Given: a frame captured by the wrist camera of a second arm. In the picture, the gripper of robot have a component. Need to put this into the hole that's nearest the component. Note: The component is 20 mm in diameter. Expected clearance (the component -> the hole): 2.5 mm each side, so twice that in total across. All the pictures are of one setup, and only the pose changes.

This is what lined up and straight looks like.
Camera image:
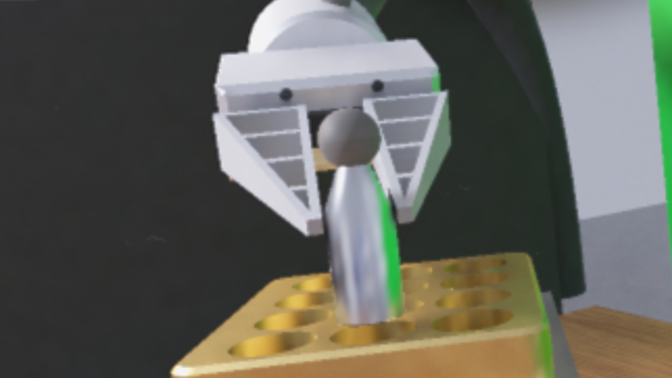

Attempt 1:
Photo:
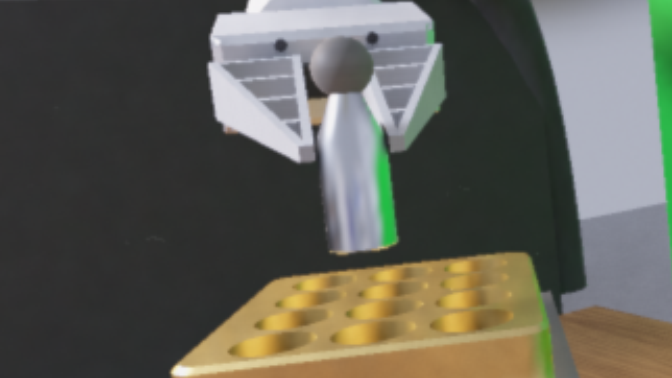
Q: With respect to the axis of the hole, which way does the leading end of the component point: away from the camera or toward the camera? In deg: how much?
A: 0°
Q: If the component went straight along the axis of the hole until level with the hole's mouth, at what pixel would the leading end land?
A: [373, 330]
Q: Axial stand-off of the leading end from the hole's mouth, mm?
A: 25.0 mm

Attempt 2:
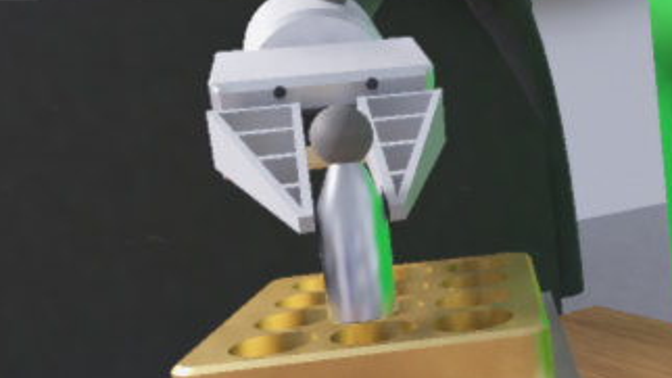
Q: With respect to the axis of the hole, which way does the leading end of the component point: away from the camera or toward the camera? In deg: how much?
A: 0°
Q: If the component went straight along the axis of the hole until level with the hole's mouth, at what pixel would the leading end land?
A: [365, 333]
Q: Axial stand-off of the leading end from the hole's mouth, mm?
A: 5.4 mm

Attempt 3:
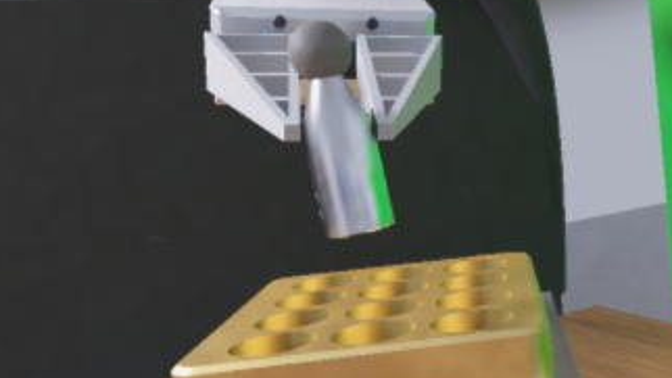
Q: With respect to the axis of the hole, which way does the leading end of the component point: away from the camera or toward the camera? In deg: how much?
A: 0°
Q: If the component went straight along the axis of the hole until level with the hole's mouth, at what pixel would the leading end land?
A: [372, 330]
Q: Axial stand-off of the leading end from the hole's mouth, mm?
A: 30.2 mm

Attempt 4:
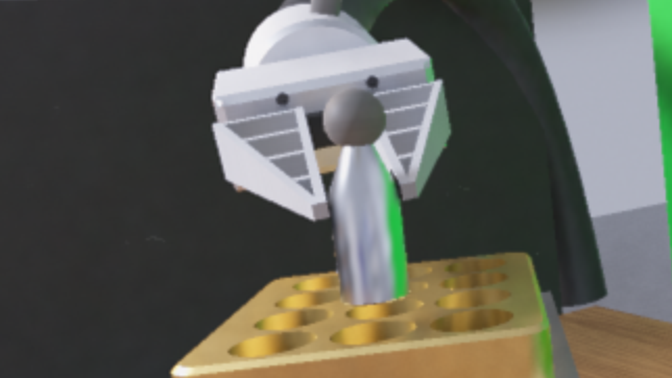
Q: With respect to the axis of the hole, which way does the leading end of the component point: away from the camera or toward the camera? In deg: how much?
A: 0°
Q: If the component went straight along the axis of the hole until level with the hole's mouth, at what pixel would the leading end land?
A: [379, 330]
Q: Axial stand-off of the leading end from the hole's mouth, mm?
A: 9.8 mm

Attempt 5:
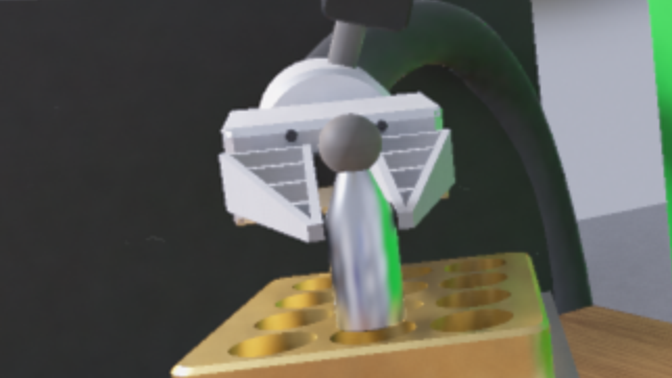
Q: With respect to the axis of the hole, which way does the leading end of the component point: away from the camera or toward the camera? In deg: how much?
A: 0°
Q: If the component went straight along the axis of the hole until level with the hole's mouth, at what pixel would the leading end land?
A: [373, 332]
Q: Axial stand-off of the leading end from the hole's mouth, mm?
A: 2.8 mm

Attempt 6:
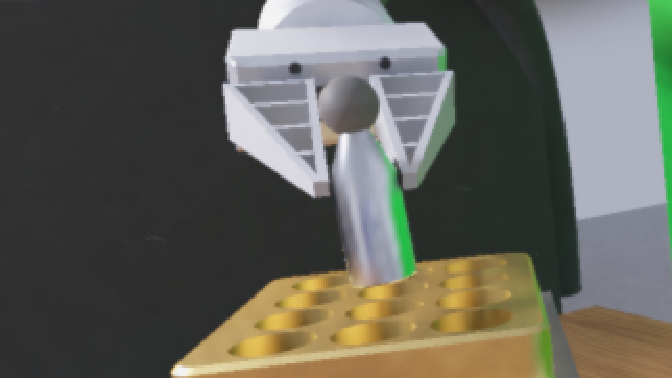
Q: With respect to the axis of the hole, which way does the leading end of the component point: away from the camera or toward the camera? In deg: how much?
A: 1° away
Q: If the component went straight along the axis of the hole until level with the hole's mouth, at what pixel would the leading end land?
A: [389, 323]
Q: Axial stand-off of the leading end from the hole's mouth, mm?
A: 13.9 mm

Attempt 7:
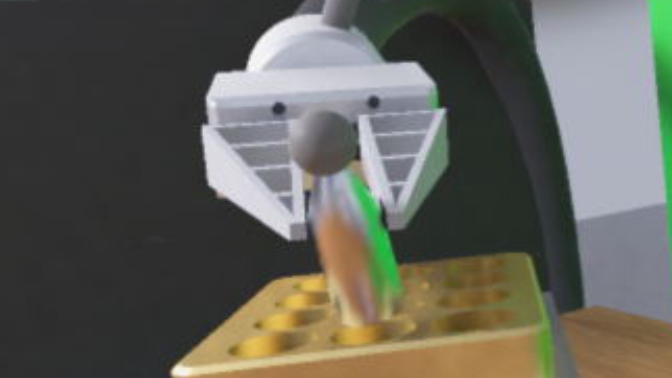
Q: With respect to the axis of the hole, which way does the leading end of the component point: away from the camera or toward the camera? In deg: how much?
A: 19° away
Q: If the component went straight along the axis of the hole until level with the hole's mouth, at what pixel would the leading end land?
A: [374, 334]
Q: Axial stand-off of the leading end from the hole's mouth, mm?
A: 8.0 mm
